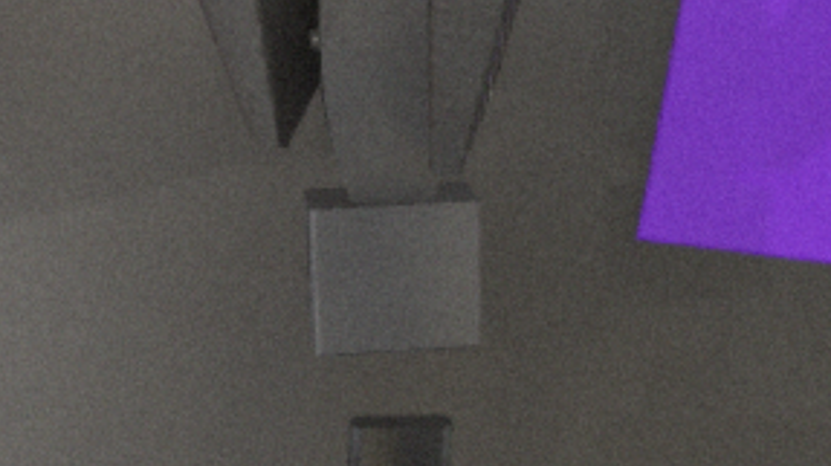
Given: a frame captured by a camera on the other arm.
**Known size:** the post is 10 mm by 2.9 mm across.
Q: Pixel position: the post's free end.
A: [401, 421]

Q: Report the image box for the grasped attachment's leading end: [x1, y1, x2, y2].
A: [309, 320, 480, 358]

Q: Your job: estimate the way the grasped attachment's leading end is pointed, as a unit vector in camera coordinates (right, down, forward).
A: [0.04, 0.95, 0.32]

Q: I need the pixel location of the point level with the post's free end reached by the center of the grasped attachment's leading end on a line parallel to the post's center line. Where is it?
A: [388, 408]

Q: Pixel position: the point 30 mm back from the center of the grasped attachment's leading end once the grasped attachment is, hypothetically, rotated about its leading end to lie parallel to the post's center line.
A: [412, 22]

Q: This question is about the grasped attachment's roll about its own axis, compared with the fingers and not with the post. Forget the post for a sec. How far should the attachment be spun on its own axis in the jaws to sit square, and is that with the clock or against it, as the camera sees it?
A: 21 degrees with the clock

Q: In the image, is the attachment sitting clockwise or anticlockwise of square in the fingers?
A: anticlockwise

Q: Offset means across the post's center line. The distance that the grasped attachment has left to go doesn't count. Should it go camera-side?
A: Yes.

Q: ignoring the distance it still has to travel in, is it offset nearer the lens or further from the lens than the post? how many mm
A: further from the lens, 2.8 mm

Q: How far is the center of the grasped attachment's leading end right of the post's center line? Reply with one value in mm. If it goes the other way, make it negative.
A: -1.3

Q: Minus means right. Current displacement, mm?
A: 1.3 mm

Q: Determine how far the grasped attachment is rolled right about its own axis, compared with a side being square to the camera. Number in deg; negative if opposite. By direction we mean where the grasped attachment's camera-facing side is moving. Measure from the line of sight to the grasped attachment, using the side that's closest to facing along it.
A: 6

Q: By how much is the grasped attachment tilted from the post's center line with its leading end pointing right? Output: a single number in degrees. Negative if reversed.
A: 5

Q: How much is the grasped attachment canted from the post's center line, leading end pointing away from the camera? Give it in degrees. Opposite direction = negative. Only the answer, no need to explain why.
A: -3

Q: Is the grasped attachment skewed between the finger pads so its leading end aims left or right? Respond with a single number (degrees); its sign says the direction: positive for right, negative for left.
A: 8
